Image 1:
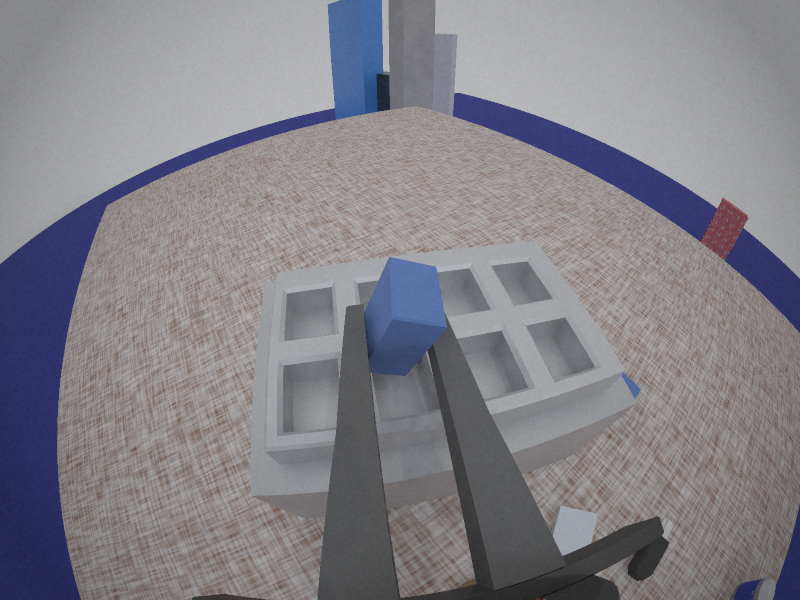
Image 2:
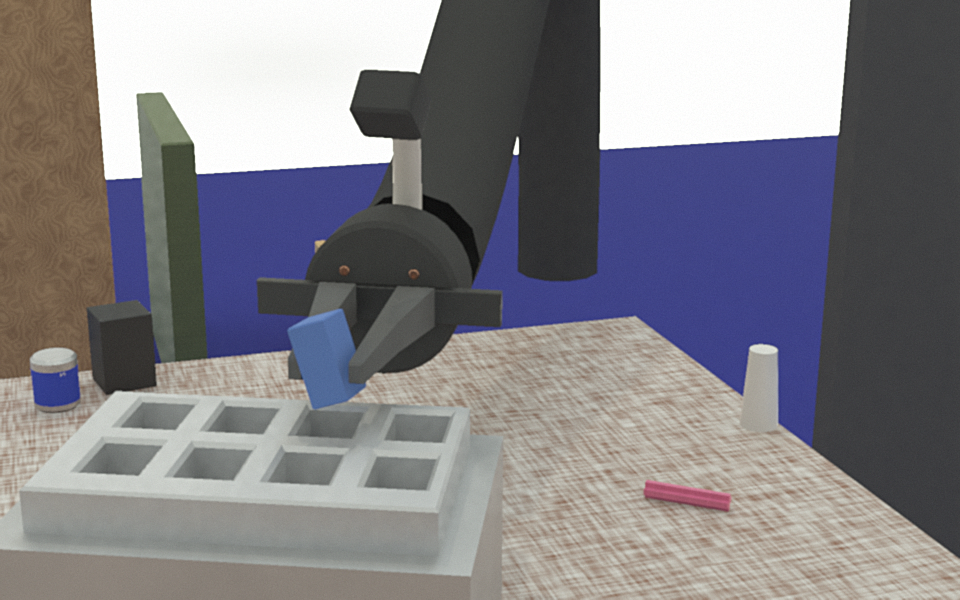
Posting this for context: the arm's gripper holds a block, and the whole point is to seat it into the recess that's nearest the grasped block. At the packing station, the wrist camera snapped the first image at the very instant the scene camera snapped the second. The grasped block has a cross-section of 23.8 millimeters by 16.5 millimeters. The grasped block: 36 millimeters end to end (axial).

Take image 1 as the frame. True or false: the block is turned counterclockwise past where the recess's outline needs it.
False

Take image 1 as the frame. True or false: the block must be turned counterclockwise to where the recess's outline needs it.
True

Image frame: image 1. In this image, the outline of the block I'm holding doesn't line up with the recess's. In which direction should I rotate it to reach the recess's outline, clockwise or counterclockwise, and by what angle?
Counterclockwise, 6.9°.

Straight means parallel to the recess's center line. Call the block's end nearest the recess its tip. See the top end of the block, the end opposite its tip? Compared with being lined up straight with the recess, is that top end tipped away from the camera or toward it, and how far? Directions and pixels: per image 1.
Toward the camera, 6.1 degrees.

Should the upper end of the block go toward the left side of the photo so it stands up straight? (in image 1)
Yes

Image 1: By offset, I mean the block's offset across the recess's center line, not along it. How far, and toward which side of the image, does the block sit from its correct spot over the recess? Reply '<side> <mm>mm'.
left 7.7mm

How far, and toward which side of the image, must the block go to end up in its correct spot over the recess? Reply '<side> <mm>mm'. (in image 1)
right 7.7mm

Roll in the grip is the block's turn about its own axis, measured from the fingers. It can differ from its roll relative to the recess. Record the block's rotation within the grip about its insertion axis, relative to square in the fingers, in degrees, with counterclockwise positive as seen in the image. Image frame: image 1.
-5.0°

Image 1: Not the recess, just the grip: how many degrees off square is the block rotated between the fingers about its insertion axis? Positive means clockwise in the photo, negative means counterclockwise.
5.0°

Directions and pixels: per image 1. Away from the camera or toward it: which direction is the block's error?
Away from the camera.

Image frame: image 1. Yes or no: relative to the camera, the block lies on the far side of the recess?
Yes
